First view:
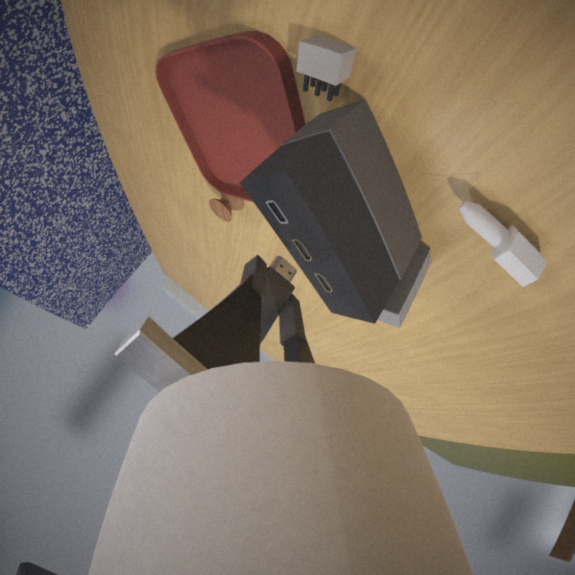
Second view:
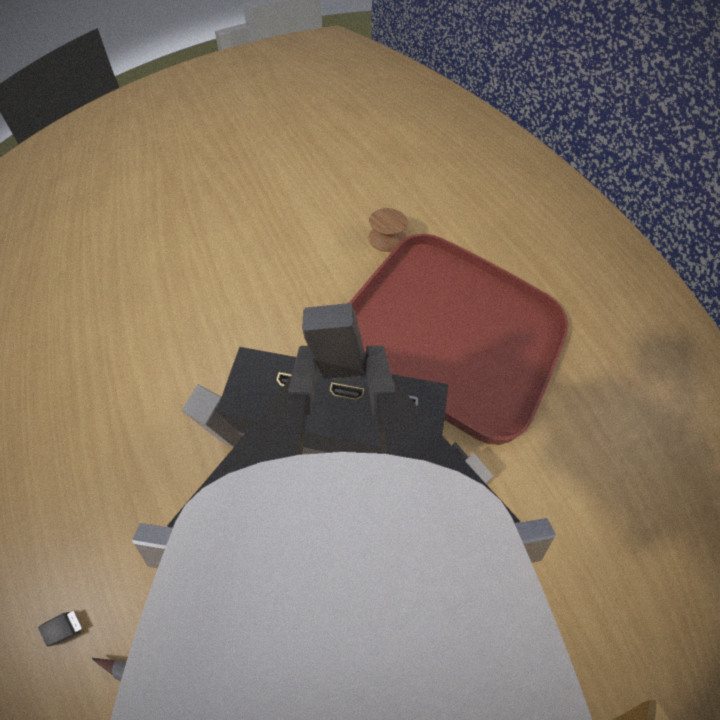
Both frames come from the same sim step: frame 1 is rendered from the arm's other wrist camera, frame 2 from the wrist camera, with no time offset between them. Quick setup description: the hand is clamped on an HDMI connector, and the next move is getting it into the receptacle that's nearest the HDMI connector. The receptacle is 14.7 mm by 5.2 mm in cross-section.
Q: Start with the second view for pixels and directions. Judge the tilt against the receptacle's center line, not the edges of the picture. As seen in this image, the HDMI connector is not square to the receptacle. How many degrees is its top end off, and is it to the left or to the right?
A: 7 degrees, to the left
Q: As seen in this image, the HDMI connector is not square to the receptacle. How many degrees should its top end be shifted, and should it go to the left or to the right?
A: 7 degrees, to the right
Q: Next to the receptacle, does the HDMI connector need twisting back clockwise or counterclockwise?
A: clockwise
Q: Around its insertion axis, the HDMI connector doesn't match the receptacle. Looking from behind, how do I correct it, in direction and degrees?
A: Clockwise by 13°
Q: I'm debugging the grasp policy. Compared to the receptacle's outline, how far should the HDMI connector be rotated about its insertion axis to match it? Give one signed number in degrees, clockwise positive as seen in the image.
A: 13°
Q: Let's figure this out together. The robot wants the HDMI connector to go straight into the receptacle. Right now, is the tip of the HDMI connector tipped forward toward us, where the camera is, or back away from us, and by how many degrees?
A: Forward toward us, 2 degrees.
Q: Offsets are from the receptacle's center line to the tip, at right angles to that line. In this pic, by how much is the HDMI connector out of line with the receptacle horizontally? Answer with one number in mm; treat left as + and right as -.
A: -1.1 mm
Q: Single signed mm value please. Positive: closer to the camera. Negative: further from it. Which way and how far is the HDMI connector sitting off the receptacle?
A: -3.4
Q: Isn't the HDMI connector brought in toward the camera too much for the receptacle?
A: No
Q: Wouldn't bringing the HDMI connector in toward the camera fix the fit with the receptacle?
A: Yes
